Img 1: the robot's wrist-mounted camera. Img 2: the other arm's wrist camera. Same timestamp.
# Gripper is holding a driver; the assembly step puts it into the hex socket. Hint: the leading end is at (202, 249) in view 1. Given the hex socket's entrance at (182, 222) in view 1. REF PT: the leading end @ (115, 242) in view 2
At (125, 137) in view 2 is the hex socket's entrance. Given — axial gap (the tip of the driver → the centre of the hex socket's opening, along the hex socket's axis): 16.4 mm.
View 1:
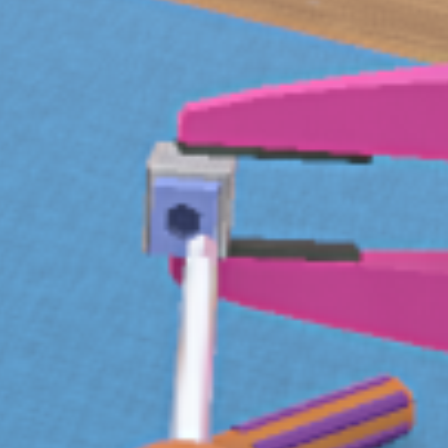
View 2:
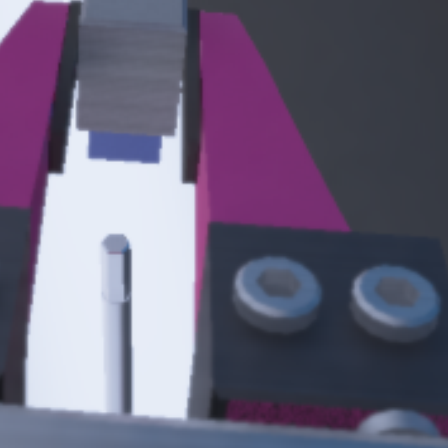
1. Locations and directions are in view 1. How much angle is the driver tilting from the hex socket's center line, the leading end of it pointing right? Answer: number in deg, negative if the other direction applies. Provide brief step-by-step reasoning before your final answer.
Leading end at (202, 249)
50 mm back along its center line: (192, 386)
If it were straight, that would be at (172, 355)
The difference has a component of 20.8 px right
At about 9.6 px/mm, that's 20.8 / 9.6 = 2.2 mm
Its rear end leans asin(2.2 / 50) = 3° that way, so its leading end points left
So: -3
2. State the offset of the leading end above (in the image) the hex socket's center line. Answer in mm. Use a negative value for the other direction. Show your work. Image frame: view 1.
Leading end at (202, 249), hex socket at (182, 222)
Gap along the axis ≈ 16.4 mm
Pushed straight in, it lands at (210, 222)
Its miss has a component of 0.7 px toward the top of the picture
Scale that way ≈ 7.65 px/mm
Offset = 0.7 / 7.65 = 0.1 mm
So: +0.1
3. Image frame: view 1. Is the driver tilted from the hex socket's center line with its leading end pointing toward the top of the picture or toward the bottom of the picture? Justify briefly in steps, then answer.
Leading end at (202, 249)
50 mm back along its center line: (192, 386)
If it were straight, that would be at (172, 355)
The difference has a component of 31.0 px toward the bottom of the picture
At about 9.37 px/mm, that's 31.0 / 9.37 = 3.3 mm
Its rear end leans asin(3.3 / 50) = 4° that way, so its leading end points toward the top of the picture
So: up
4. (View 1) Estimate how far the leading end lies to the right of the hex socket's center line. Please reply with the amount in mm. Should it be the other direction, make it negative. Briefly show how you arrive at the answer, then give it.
Leading end at (202, 249), hex socket at (182, 222)
Gap along the axis ≈ 16.4 mm
Pushed straight in, it lands at (210, 222)
Its miss has a component of 27.7 px right
Scale that way ≈ 7.63 px/mm
Offset = 27.7 / 7.63 = 3.6 mm
So: +3.6
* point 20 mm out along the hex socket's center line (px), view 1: (171, 256)
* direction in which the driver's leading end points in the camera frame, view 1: [0.05, -0.46, 0.88]
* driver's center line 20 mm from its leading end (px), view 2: (117, 338)
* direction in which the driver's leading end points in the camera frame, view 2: [-0.02, -0.80, -0.60]
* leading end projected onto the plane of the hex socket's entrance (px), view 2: (121, 158)
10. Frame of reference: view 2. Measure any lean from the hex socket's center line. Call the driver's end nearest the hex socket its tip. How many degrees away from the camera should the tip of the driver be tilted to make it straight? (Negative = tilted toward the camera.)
-3°
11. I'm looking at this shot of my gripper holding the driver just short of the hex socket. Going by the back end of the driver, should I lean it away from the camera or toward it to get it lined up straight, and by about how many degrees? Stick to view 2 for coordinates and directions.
Away from the camera, 3°
